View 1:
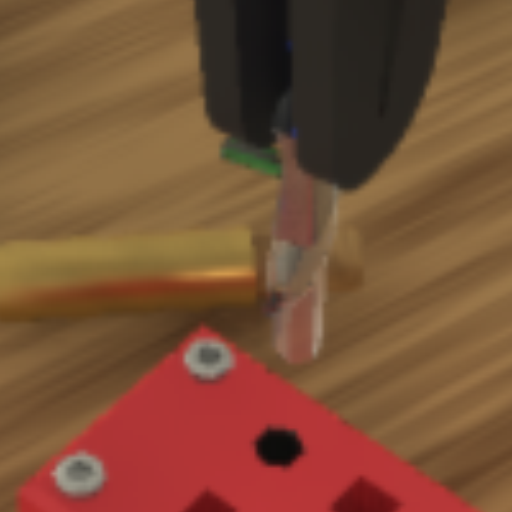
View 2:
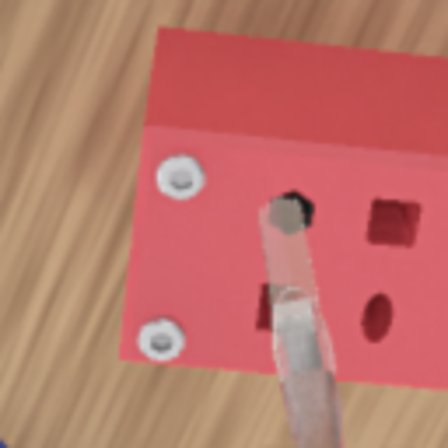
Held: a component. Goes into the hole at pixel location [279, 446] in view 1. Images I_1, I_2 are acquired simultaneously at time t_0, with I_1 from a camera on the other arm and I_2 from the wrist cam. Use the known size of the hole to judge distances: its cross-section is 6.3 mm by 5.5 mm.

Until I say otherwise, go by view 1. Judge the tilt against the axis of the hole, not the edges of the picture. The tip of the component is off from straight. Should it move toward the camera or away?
toward
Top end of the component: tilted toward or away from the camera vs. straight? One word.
toward
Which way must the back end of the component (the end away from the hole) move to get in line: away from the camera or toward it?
Away from the camera
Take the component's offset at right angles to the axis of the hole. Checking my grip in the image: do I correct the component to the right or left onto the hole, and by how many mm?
Left, 1 mm
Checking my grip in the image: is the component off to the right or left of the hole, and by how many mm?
Right, 1 mm
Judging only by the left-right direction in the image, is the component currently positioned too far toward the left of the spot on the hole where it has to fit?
No
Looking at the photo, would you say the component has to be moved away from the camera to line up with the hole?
No
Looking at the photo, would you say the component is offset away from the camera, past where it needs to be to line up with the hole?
Yes
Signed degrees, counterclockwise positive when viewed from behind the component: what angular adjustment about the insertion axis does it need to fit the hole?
-18.4
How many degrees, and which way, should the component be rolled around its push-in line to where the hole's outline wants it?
18.4° clockwise.
